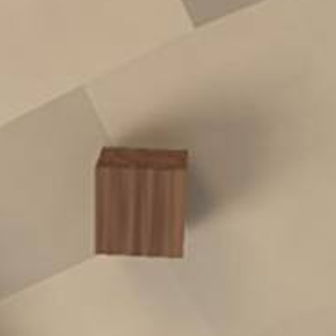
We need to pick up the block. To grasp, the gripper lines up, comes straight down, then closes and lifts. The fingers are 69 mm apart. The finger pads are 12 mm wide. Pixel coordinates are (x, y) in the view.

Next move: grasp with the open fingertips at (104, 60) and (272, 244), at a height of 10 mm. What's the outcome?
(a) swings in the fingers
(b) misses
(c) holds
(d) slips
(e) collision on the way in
d
